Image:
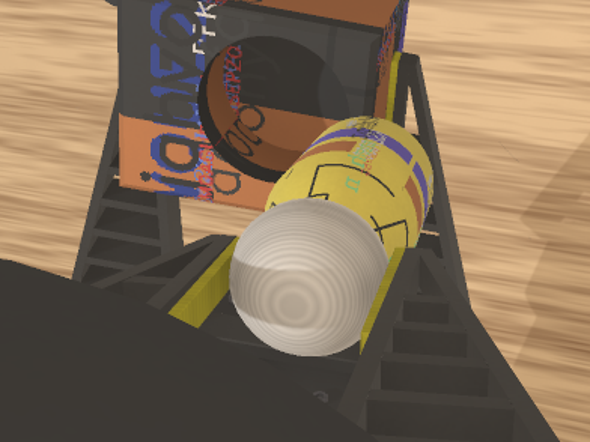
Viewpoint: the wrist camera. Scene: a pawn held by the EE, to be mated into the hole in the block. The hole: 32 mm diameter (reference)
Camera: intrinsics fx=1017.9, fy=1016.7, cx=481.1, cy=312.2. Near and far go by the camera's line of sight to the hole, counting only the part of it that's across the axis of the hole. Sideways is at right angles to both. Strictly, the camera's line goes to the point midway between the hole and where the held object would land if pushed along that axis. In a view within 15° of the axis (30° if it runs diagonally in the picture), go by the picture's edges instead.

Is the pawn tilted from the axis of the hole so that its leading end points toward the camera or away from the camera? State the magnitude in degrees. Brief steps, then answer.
If it were straight, the pawn would be seen about 25° from end-on
It's seen about 17° from end-on
Its tail end leans 25 - 17 = 8° toward the camera, so its leading end points away from the camera
Final answer: away, 8°
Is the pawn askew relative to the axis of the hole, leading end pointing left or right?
right
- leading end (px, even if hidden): [368, 181]
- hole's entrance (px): [273, 112]
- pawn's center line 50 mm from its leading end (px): [321, 259]
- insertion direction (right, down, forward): [0.06, -0.50, 0.86]
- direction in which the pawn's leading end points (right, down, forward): [0.05, -0.37, 0.93]
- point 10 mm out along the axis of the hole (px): [261, 129]
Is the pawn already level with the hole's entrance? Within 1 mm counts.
no
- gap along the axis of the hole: 7.0 mm
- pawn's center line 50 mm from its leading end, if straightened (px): [321, 300]
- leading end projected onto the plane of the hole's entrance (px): [374, 168]
